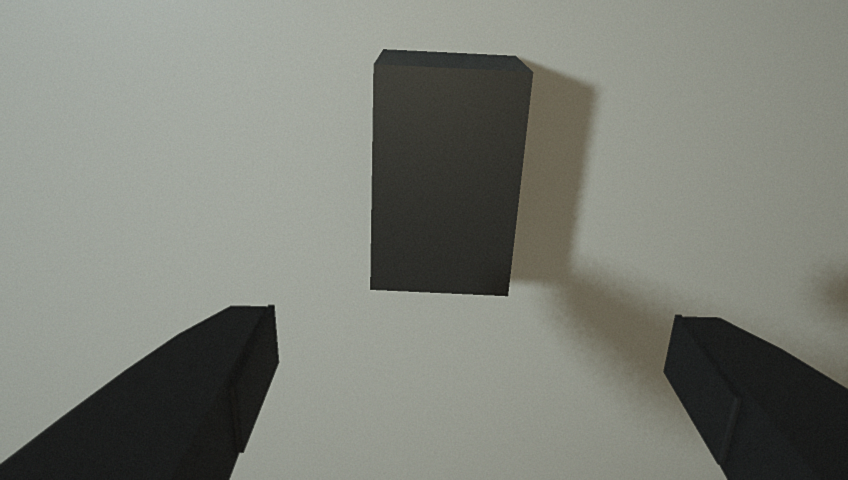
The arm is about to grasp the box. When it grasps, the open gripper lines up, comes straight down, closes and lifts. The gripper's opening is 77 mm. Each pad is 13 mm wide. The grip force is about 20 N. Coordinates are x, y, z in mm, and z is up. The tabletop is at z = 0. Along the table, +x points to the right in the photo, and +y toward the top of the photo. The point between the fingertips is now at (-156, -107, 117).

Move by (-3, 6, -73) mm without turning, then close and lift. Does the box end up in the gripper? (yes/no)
no
